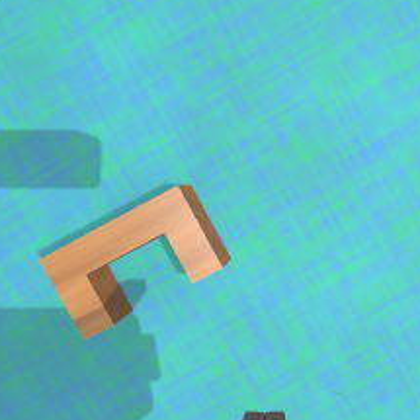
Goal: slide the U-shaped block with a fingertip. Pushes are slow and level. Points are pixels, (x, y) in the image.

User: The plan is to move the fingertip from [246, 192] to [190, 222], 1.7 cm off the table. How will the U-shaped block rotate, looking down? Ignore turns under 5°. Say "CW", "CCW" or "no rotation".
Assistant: no rotation
